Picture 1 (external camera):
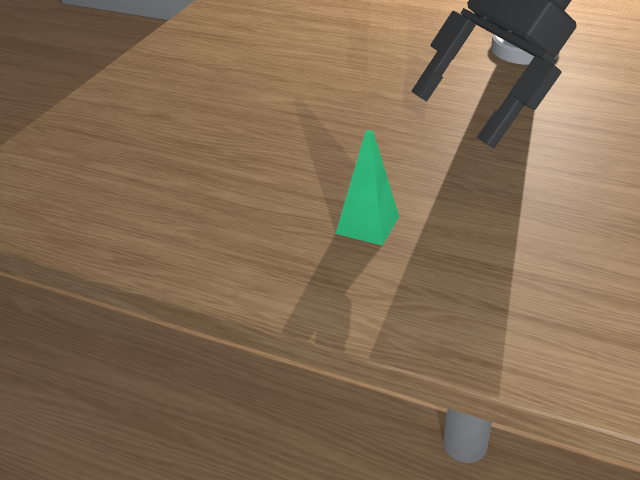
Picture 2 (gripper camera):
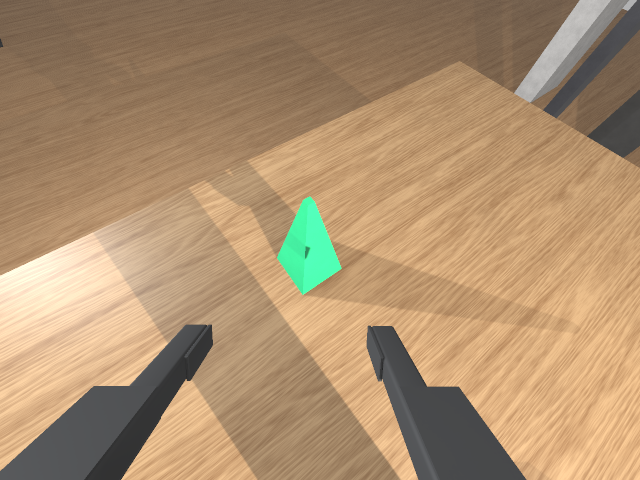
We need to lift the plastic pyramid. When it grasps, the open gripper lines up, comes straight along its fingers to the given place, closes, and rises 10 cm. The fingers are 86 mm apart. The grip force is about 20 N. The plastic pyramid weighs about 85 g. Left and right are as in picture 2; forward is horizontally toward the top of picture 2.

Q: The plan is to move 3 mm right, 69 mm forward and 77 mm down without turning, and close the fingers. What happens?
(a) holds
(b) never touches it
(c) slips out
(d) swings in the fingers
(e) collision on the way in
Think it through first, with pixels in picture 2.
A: Open fingertips: [256, 270] and [347, 271]
Their height above the table: 19 mm
Way in: clear.
The fingers overlap it by 18 mm from their tips.
They meet a corner or a slope.
That's too steep for friction to hold.
Answer: c

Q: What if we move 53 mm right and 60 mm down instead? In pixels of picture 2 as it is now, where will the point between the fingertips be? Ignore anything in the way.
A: [364, 347]

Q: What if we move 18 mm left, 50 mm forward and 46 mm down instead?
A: [274, 278]
